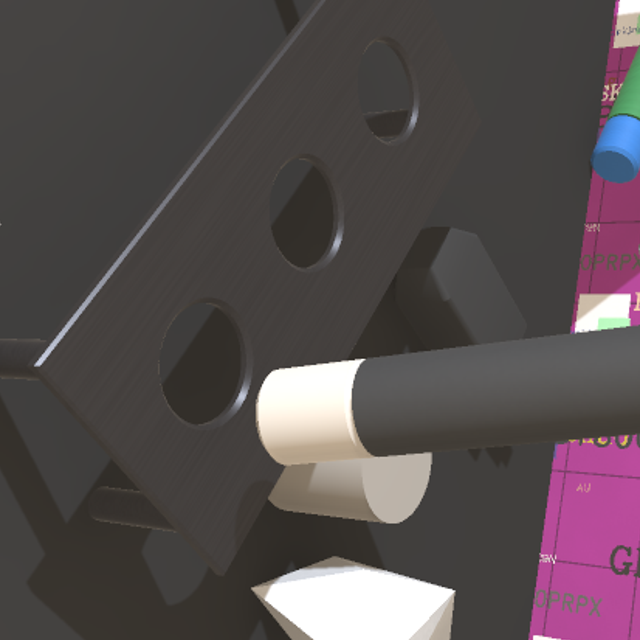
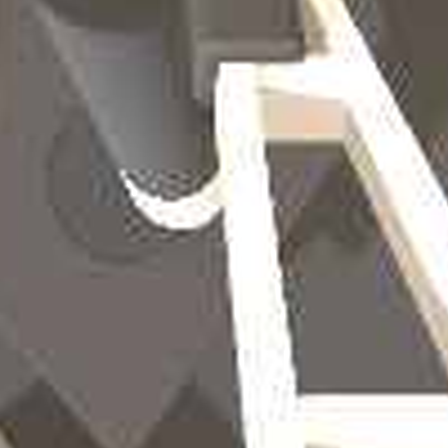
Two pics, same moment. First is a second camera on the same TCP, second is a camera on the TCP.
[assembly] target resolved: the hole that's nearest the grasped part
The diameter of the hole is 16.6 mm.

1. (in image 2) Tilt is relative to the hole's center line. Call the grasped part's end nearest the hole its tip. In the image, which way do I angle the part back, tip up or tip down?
Tip up
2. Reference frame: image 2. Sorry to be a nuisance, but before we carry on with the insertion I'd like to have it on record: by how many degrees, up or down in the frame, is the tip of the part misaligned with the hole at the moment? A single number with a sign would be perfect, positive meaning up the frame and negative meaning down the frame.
-8.8°
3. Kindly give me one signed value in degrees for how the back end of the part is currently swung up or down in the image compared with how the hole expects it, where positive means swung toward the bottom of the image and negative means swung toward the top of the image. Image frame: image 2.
-8.8°
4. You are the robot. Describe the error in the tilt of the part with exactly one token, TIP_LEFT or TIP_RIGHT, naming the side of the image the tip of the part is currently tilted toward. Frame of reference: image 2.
TIP_RIGHT
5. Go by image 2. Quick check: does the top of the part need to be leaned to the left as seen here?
No.
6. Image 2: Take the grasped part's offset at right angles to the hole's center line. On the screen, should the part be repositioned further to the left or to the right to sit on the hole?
It should be repositioned further to the left.
